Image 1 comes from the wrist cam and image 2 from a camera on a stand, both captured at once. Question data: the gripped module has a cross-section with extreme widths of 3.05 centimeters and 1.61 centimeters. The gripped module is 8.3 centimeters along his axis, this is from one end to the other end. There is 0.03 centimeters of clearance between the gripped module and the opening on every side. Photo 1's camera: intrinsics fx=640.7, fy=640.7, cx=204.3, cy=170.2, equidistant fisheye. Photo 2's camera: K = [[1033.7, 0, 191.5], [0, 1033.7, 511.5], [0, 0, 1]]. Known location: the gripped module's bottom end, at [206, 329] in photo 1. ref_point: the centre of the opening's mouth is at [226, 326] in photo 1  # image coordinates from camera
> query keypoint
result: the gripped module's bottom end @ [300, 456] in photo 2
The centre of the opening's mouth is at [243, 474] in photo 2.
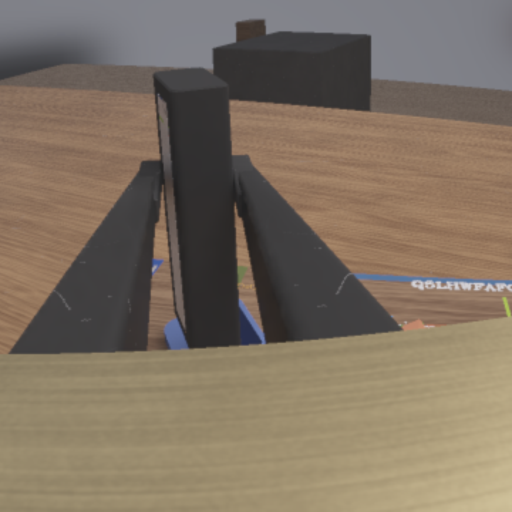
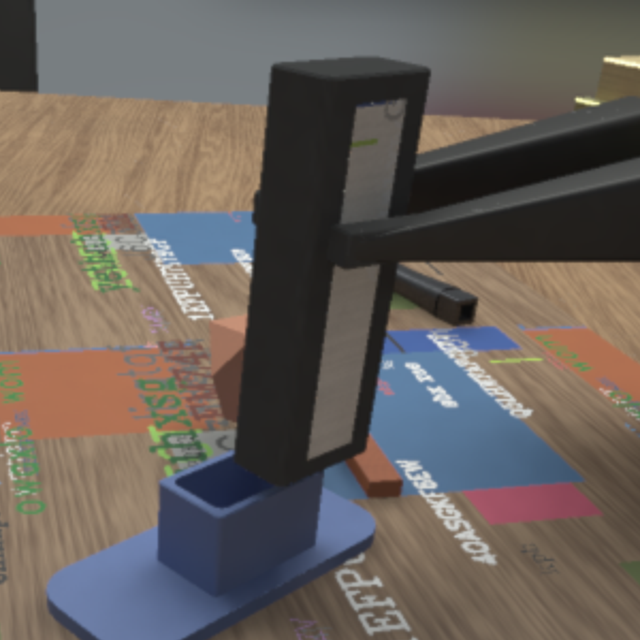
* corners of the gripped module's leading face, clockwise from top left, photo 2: [231, 461], [319, 427], [367, 451], [279, 488]
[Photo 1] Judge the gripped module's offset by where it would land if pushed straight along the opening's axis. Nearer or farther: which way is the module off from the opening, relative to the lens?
Nearer
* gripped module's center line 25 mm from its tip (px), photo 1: [201, 262]
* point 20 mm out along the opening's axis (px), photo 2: [249, 396]
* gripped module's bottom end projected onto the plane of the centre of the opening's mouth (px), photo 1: [207, 344]
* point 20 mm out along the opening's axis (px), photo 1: [224, 275]
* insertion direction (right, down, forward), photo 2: [-0.04, 0.85, 0.52]
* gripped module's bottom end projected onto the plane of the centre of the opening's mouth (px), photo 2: [298, 478]
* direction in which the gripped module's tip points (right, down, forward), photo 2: [-0.06, 0.85, 0.52]
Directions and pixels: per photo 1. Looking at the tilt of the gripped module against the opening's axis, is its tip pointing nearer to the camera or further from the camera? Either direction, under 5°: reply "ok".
ok
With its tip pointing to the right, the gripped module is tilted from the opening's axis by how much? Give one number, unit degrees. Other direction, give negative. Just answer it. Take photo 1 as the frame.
1
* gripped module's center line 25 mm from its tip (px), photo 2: [314, 355]
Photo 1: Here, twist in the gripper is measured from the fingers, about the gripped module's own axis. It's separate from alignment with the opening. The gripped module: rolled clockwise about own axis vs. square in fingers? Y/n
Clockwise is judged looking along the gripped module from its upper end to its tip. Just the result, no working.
no
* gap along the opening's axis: 5.9 mm
